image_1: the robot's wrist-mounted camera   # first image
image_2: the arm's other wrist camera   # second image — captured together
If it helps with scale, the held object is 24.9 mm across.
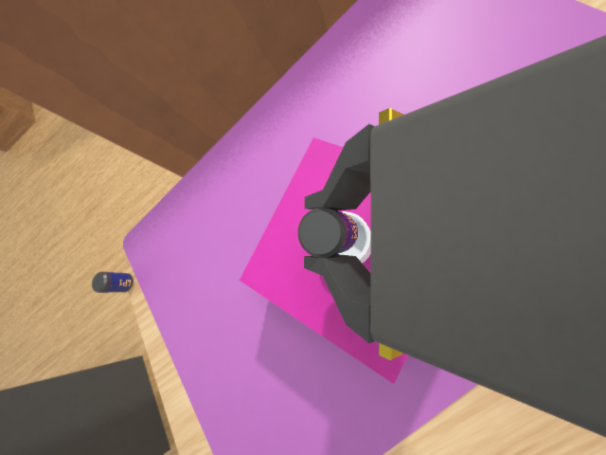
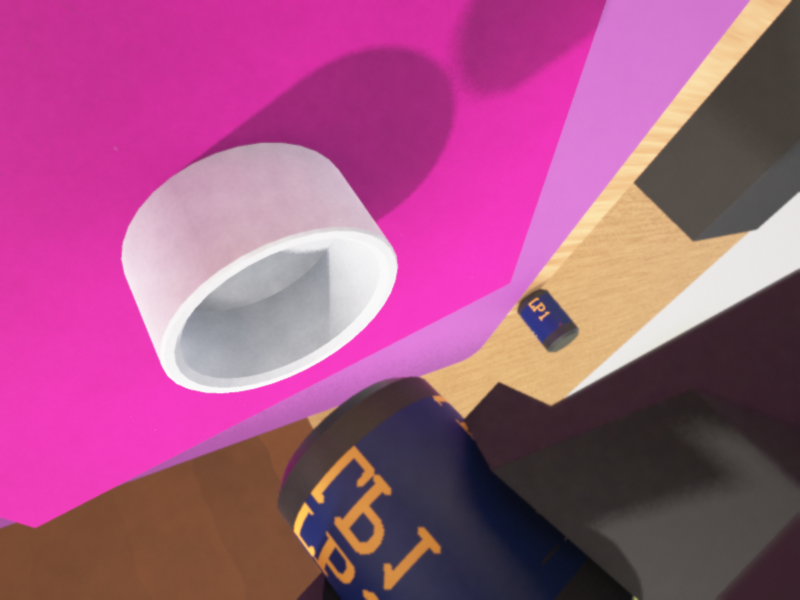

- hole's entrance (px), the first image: (342, 238)
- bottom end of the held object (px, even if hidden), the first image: (338, 232)
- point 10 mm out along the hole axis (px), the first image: (339, 235)
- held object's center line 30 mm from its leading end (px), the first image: (323, 232)
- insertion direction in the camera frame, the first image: [0.34, 0.21, 0.92]
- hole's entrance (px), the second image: (290, 320)
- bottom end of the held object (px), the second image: (348, 436)
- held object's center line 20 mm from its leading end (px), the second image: (454, 559)
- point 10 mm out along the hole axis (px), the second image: (319, 373)
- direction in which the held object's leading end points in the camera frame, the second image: [-0.66, -0.62, 0.43]
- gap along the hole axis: 20.9 mm
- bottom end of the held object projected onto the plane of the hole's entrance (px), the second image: (283, 315)
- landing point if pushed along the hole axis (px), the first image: (345, 238)
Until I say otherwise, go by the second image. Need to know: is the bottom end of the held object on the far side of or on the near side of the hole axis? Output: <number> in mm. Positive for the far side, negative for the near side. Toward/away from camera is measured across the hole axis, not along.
-2.1
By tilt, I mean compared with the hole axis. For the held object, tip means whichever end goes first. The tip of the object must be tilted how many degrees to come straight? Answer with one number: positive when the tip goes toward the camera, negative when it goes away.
+3°
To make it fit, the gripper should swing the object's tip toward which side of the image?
Right
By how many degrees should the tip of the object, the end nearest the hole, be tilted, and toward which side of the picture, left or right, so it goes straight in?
11° to the right
